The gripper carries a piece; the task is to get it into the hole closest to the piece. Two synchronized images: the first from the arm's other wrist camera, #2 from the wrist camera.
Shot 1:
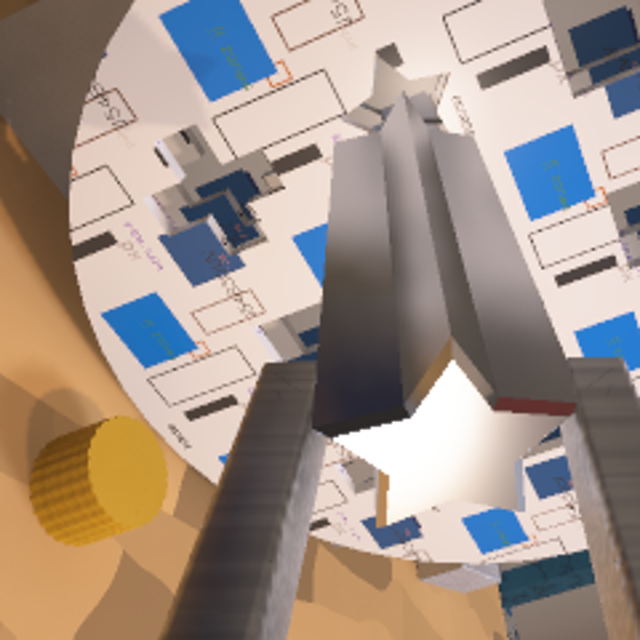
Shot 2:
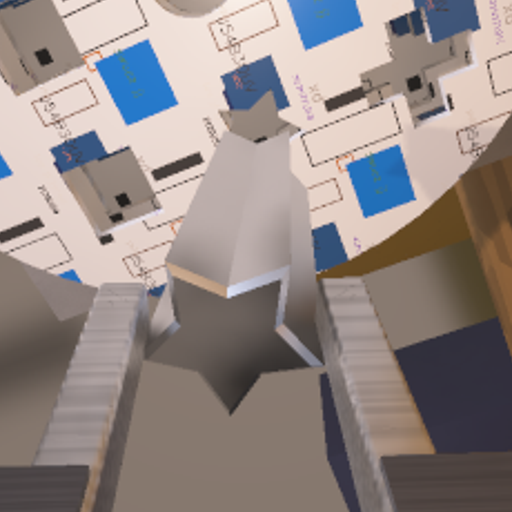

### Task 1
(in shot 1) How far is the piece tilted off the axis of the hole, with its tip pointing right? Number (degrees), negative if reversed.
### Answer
-5

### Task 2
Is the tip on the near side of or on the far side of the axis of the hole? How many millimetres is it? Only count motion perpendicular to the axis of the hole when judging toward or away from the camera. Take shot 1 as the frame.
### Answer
1 mm to the near side

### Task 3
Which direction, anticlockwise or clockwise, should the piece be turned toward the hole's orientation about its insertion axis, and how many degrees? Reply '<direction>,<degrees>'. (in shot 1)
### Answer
anticlockwise,22

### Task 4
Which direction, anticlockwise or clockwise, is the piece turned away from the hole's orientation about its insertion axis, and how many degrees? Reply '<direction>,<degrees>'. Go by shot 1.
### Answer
clockwise,22

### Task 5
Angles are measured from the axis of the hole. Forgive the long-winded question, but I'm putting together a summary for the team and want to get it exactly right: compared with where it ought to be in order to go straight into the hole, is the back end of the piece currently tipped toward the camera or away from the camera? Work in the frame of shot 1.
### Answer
Away

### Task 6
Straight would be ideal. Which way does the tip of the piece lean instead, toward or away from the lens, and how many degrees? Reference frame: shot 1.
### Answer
Toward the lens, 2°
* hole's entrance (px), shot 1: (402, 114)
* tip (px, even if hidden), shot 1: (405, 158)
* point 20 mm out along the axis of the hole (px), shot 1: (400, 135)
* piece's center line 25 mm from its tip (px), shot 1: (412, 205)
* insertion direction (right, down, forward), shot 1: [-0.04, -0.49, 0.87]
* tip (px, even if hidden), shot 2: (257, 171)
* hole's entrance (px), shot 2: (258, 134)
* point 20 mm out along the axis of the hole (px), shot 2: (260, 150)
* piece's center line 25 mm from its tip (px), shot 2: (252, 198)
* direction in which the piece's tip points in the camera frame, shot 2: [0.07, -0.39, 0.92]

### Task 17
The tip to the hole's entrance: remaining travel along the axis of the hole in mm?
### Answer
Hard to tell at this size: roughly 24 to 45 mm. A closer look would settle it.
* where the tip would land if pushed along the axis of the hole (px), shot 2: (254, 136)
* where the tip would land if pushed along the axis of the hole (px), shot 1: (408, 111)

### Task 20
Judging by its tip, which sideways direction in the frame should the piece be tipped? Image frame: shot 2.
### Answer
Left
